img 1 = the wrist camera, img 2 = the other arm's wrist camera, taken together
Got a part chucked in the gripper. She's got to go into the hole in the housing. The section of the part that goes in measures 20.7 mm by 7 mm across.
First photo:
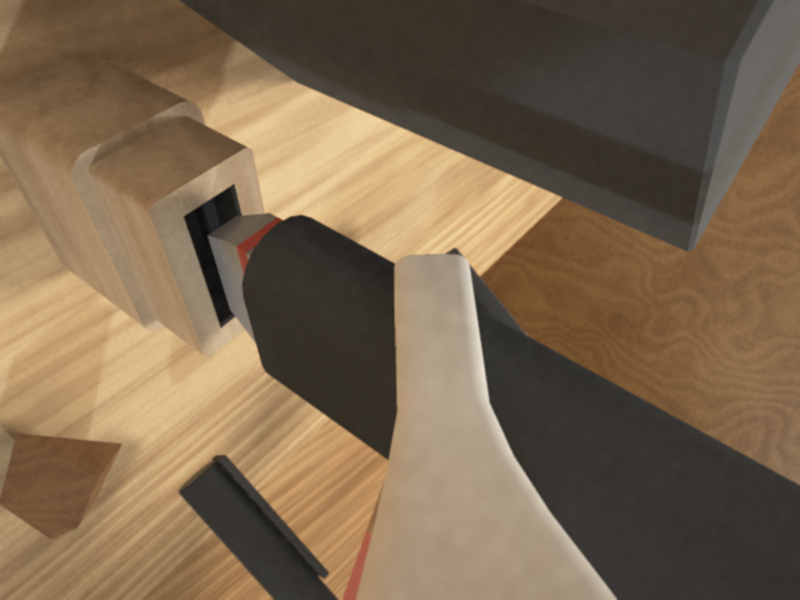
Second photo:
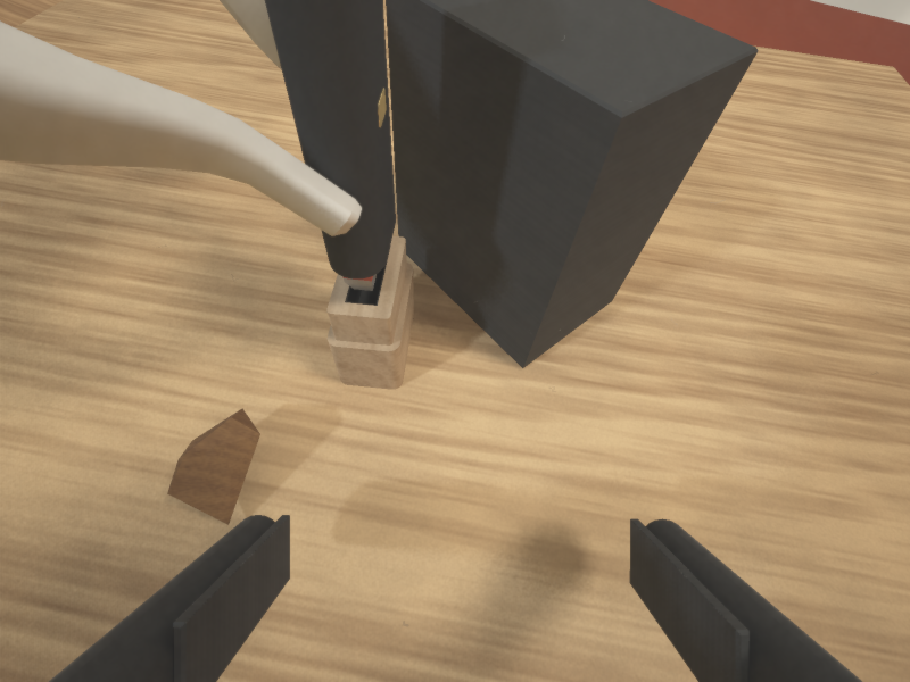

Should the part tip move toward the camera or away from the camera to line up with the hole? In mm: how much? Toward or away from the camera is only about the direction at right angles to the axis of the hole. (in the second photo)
0.0 mm

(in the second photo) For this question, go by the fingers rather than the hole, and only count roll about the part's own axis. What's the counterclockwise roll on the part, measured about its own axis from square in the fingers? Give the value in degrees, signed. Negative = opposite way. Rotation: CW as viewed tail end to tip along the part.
0
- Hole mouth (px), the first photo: [227, 261]
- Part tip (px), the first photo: [233, 265]
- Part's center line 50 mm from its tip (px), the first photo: [548, 465]
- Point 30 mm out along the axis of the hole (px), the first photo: [393, 366]
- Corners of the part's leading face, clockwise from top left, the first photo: [207, 235], [236, 216], [254, 290], [230, 309]
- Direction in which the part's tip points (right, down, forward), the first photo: [-0.80, -0.46, 0.39]
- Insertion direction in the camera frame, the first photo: [-0.80, -0.46, 0.39]
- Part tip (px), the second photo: [368, 269]
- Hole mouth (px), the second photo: [368, 272]
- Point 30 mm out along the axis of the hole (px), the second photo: [355, 177]
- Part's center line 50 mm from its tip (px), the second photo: [340, 72]
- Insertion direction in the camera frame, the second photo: [-0.07, 0.55, 0.83]
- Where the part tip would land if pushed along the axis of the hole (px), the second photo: [368, 272]
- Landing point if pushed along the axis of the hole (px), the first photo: [227, 261]
